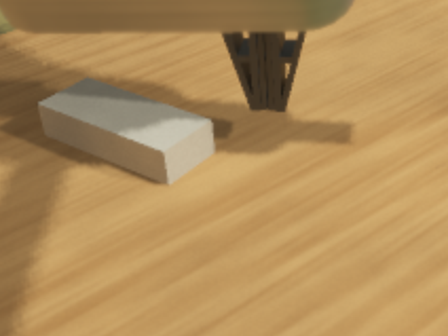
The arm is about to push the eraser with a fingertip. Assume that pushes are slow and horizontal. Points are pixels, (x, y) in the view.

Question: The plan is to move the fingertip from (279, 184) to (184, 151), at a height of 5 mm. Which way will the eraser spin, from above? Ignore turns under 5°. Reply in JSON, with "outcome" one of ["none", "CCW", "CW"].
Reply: {"outcome": "none"}
